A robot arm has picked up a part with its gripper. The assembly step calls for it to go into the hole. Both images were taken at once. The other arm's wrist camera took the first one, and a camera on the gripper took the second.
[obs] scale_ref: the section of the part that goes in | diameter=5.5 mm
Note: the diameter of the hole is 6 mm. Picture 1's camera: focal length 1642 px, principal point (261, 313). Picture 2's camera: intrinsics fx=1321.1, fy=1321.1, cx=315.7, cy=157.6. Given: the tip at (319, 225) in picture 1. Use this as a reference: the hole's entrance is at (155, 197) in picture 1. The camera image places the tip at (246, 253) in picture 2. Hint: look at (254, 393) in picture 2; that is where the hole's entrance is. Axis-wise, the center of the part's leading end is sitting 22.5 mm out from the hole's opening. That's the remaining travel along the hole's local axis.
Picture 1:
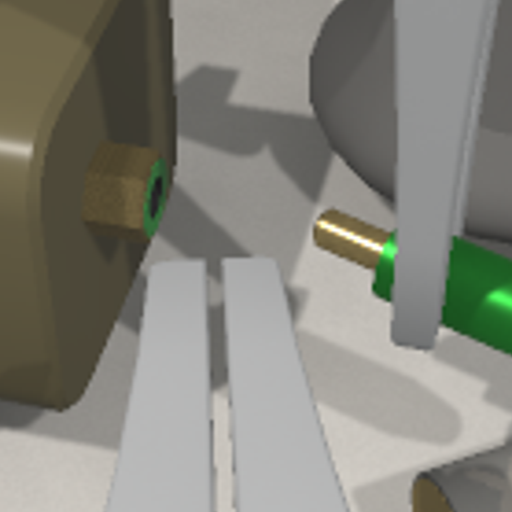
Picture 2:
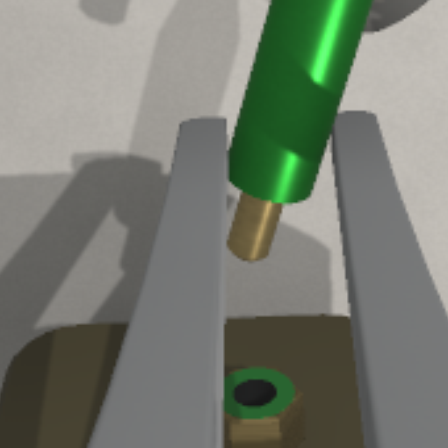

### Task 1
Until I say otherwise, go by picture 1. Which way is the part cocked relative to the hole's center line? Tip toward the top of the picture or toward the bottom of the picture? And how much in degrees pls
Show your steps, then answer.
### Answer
Tip at (319, 225)
20 mm back along its center line: (456, 283)
If it were straight, that would be at (470, 250)
The difference has a component of 34.9 px toward the bottom of the picture
At about 7.81 px/mm, that's 34.9 / 7.81 = 4.5 mm
Its rear end leans asin(4.5 / 20) = 13° that way, so its tip points toward the top of the picture
So: 13 deg up

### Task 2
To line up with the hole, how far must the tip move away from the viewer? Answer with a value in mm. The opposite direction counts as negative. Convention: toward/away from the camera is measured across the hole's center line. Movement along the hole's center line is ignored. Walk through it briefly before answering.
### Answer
Picture 1: tip at (319, 225), hole at (155, 197)
Picture 2: tip at (246, 253), hole at (254, 393)
Let g be the gap along the axis, d the offset away from picture 1's camera, and s the offset downward in picture 1
s ≈ 0.1 mm
In picture 1 it looks 21.8 mm out along the axis: 0.97 g + 0.24 d = 21.8
In picture 2 it looks 0.0 mm across the axis (right is positive): -0.7 d + 0.71 s = 0.0
Solving: g = 22.4 mm, d = 0.1 mm
So: -0.1

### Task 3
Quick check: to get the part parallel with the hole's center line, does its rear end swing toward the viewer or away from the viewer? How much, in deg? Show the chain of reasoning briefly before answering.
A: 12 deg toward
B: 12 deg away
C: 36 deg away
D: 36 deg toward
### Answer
If it were straight, the part would be seen about 82° from end-on
It's seen about 70° from end-on
Its rear end leans 82 - 70 = 12° toward the viewer, so its tip points away from the viewer
So: B
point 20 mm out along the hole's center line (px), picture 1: (301, 221)
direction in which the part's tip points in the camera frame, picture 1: [-0.85, -0.39, 0.35]
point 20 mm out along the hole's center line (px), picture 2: (247, 269)
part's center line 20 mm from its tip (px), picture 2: (287, 114)
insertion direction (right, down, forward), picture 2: [0.03, 0.87, 0.49]
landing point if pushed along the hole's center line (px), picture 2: (254, 392)
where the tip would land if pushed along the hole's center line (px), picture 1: (155, 198)
